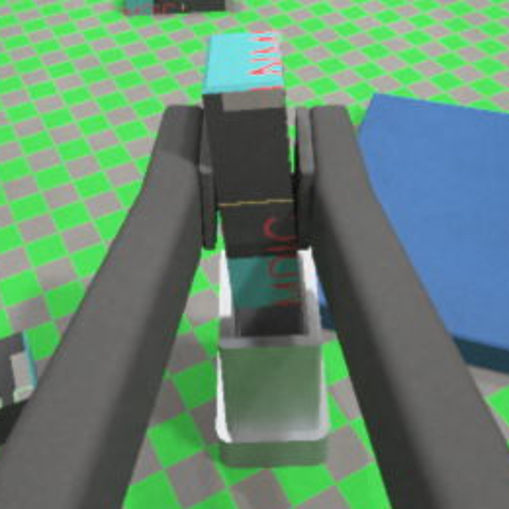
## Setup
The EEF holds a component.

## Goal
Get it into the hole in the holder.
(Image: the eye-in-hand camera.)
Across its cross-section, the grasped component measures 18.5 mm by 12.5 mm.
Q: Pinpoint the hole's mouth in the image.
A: (268, 293)
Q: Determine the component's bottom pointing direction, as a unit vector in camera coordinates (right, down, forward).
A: [0.09, 0.86, 0.51]
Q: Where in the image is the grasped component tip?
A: (267, 272)
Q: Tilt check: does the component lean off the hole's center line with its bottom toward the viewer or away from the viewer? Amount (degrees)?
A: 3 deg toward
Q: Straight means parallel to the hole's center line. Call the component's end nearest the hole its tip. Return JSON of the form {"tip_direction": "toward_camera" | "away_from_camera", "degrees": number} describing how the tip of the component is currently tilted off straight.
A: {"tip_direction": "toward_camera", "degrees": 3}
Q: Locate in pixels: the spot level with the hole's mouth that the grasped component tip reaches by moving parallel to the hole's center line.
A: (268, 304)
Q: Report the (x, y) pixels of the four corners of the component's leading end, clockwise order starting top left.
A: (240, 243), (293, 240), (297, 304), (237, 307)
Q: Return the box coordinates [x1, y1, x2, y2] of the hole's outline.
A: [234, 256, 304, 334]
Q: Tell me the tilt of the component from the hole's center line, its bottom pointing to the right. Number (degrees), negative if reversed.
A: 3
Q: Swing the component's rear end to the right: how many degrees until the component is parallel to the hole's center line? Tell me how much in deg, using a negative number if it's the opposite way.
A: 3
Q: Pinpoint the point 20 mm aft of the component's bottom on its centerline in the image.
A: (258, 191)
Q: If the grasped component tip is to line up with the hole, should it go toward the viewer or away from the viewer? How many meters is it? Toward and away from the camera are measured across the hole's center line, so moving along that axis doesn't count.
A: 0.0029 m away
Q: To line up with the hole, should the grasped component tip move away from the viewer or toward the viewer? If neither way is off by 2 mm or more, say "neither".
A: away
